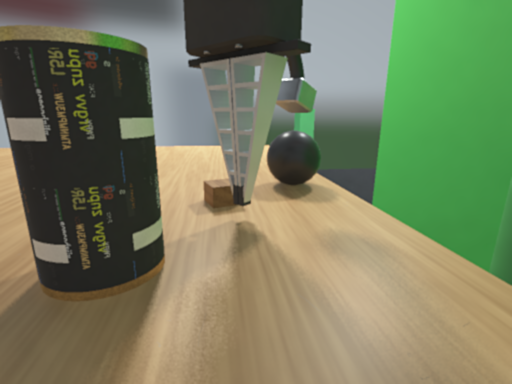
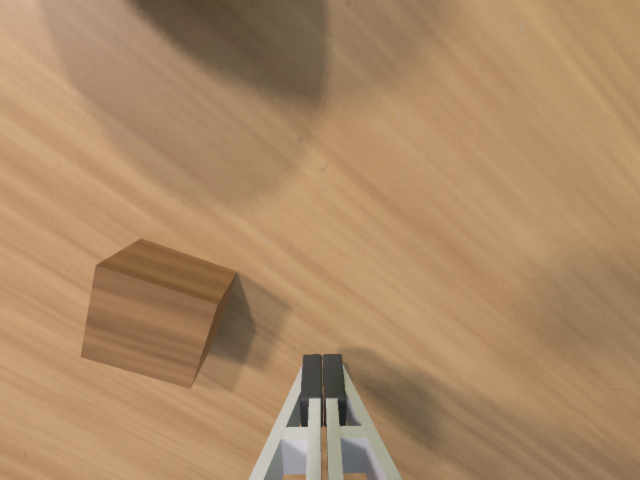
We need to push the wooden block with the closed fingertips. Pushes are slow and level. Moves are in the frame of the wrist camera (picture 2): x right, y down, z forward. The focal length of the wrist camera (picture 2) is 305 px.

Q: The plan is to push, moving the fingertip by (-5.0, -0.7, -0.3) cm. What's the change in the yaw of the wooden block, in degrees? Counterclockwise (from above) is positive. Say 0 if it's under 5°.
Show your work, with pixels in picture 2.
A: The push goes from (322, 366) to (164, 349).
In picture 2, it goes mostly left.
The center of mass is at (164, 310). Projected to the push's height, it's at (160, 315).
The push's line passes below the center of mass.
Pushing left, below the center of mass, turns it clockwise.
Answer: -41

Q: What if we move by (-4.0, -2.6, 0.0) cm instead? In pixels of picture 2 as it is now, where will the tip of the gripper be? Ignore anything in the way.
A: (199, 286)

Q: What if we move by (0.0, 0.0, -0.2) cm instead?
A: (322, 369)
